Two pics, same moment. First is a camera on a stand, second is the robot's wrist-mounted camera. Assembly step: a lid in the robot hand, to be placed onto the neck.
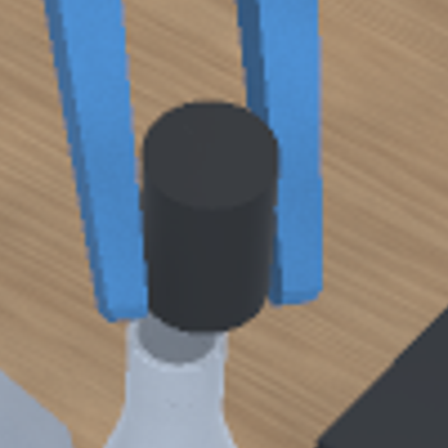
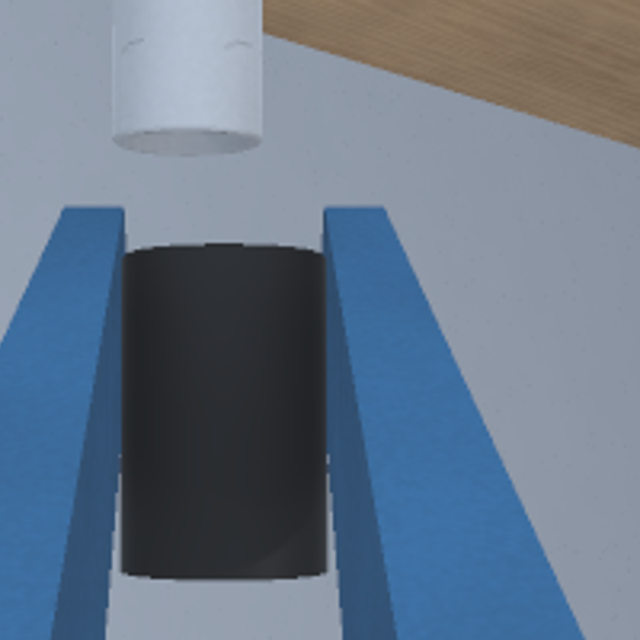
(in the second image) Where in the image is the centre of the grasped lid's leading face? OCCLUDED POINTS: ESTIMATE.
(223, 255)

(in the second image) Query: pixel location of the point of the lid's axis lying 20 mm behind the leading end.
(223, 460)

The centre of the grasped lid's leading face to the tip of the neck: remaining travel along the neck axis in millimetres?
11 mm

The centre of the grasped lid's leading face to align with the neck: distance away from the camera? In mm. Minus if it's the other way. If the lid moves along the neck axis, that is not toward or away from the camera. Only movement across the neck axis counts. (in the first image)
-1

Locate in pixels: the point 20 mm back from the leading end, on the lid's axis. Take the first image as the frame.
(208, 199)

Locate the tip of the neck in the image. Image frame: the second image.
(187, 143)

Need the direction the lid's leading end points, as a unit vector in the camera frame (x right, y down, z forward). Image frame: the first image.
[-0.02, 0.62, 0.79]

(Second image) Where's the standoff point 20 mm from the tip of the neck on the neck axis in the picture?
(186, 344)

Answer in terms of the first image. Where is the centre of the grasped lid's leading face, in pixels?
(203, 281)

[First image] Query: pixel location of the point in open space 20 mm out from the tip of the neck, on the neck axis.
(181, 251)

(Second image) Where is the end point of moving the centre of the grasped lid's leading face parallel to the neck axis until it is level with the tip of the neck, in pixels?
(223, 142)

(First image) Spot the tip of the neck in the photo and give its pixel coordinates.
(177, 331)

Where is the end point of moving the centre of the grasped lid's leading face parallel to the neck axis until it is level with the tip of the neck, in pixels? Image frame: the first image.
(200, 326)

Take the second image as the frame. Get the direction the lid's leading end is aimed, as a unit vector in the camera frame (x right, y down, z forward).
[0.00, -0.99, 0.11]
